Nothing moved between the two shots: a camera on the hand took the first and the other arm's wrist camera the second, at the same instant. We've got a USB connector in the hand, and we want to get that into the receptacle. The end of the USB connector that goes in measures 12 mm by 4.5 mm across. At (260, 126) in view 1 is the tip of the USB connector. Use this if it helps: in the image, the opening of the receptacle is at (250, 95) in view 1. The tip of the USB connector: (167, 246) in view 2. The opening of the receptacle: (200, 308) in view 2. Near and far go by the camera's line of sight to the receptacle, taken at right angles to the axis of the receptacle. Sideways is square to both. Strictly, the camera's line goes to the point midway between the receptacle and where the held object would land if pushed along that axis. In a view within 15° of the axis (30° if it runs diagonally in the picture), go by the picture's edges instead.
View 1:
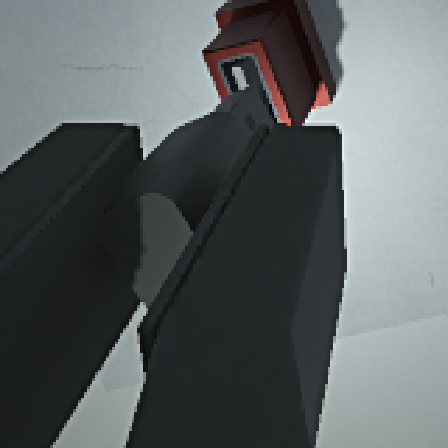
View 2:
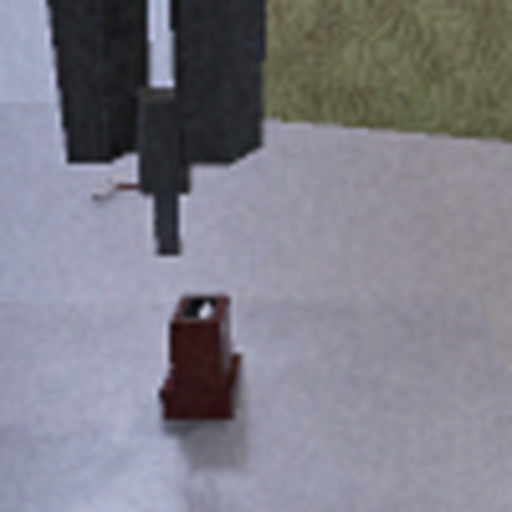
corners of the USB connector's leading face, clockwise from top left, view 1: (224, 96), (253, 83), (295, 155), (267, 167)
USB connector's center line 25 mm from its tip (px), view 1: (181, 233)
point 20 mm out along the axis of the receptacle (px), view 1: (202, 166)
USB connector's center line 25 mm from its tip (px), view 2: (161, 117)
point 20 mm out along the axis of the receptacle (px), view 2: (195, 206)
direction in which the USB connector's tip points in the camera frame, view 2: [0.05, 0.95, 0.32]
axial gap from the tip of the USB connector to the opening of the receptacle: 12 mm
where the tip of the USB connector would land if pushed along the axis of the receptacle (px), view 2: (171, 308)
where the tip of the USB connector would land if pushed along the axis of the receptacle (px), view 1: (284, 86)

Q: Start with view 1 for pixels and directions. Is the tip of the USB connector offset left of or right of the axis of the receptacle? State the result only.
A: right

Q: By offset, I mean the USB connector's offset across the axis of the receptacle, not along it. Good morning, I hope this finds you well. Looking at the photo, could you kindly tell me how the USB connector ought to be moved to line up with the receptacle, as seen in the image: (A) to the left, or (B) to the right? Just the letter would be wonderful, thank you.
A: A

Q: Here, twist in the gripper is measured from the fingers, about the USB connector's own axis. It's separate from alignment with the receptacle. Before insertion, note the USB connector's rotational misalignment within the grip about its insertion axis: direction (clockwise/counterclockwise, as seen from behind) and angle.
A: Counterclockwise, 26°

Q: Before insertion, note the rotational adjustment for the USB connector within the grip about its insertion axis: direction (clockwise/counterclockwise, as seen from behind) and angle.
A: Clockwise, 26°

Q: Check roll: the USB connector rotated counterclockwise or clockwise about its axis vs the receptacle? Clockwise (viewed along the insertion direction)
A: counterclockwise

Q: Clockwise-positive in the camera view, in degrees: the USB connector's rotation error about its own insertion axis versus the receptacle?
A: -11°

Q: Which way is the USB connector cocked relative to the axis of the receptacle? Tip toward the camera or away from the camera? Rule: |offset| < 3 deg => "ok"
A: ok

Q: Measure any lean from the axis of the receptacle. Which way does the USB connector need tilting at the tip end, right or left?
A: Left

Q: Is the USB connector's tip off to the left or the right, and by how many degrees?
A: The right, 3°

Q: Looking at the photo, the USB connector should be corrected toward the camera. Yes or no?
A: No

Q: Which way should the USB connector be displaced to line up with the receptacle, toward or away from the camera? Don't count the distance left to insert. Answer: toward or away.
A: away

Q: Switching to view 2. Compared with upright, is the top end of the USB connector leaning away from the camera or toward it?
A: toward

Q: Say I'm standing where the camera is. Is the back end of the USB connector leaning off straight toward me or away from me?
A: Toward
